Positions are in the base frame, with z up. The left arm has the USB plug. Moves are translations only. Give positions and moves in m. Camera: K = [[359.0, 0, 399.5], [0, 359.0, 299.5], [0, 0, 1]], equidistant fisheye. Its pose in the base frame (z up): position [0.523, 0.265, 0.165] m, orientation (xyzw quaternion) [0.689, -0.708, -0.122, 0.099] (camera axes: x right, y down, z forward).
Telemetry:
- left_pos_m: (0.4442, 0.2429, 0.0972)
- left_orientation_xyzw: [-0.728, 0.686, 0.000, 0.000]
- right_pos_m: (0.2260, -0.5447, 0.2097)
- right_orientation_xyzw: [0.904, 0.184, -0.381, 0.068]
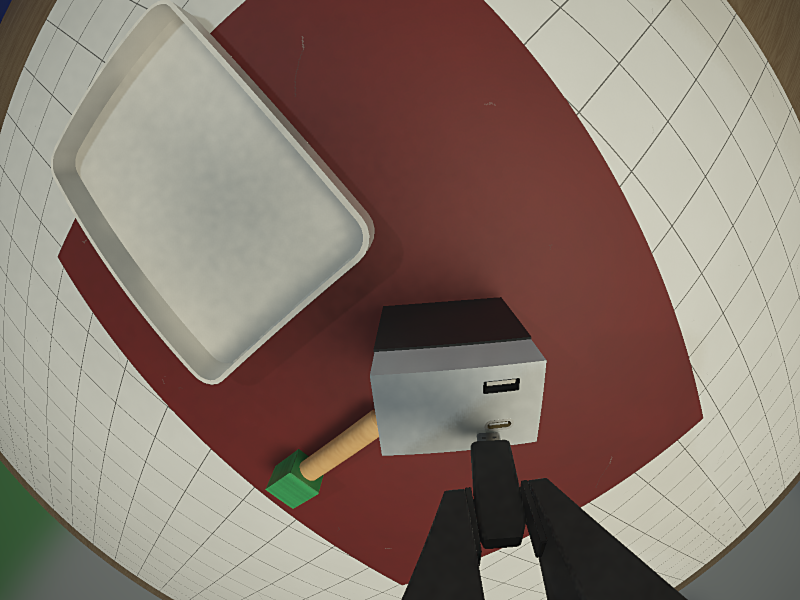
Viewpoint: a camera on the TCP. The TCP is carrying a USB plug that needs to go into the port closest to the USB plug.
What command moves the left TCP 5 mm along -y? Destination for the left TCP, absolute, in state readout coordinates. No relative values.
(0.4442, 0.2379, 0.0972)
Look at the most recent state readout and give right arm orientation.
[0.904, 0.184, -0.381, 0.068]
